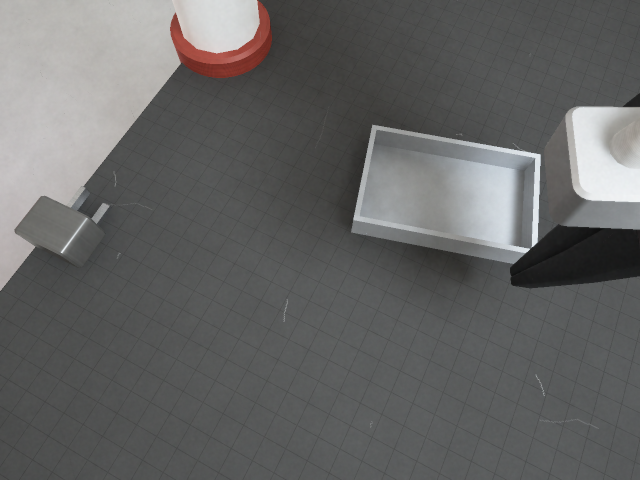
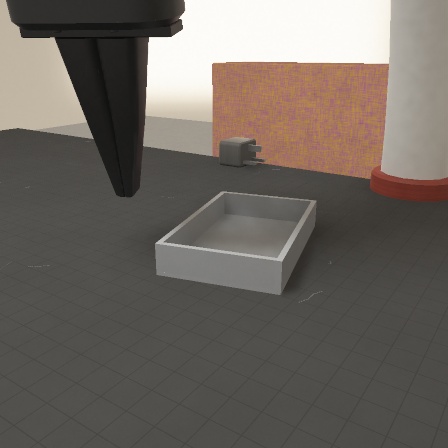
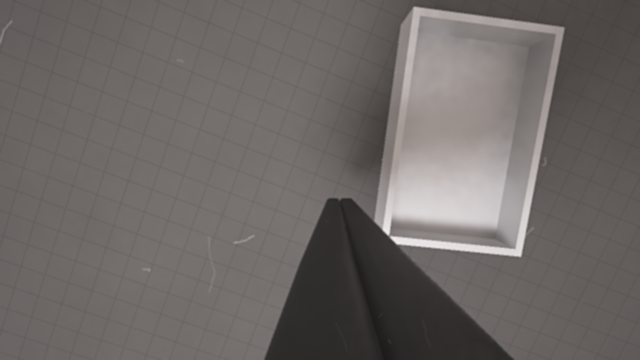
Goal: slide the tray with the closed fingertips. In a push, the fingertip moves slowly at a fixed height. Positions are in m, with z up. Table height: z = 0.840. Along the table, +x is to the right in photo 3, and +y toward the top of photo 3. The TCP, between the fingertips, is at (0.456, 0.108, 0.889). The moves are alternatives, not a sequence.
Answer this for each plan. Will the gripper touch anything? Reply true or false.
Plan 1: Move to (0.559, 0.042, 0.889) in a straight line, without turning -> false
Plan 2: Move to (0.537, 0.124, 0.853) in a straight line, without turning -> false
